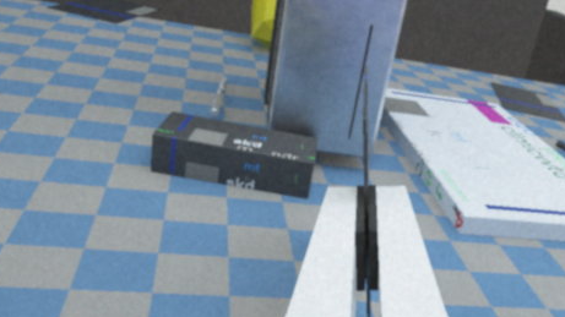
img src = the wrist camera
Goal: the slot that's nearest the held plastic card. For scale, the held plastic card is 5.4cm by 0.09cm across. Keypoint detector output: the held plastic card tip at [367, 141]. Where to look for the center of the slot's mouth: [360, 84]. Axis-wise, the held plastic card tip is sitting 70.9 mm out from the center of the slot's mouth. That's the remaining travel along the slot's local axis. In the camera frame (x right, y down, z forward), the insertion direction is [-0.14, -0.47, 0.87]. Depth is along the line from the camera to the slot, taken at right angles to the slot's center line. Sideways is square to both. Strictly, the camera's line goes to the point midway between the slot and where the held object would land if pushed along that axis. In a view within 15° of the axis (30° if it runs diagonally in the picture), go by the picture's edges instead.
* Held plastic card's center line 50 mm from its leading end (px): [367, 185]
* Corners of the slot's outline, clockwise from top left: [370, 26], [372, 27], [350, 137], [348, 136]
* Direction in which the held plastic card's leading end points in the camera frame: [-0.01, -0.36, 0.93]
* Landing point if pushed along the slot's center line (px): [346, 85]
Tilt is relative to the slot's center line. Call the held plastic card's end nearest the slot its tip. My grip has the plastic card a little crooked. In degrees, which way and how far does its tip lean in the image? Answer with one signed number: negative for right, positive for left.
-5°
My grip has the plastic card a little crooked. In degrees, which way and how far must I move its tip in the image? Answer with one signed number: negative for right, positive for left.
5°
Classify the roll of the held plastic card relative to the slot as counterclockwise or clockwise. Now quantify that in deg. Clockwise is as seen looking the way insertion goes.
Counterclockwise, 12°
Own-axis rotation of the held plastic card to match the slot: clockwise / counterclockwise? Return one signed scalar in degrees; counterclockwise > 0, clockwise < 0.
-12
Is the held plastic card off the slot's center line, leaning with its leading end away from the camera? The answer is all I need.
Yes
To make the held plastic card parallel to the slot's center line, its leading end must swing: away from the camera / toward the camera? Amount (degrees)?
Toward, 9°
